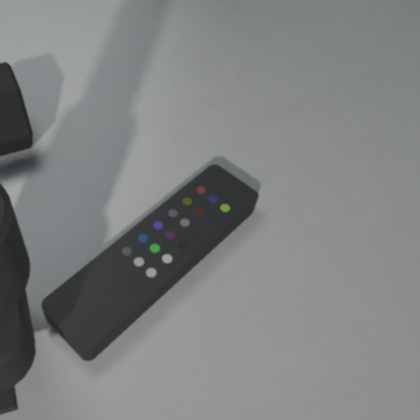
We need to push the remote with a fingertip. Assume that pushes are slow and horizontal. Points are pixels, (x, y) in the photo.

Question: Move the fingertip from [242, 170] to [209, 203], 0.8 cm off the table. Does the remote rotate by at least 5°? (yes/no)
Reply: no
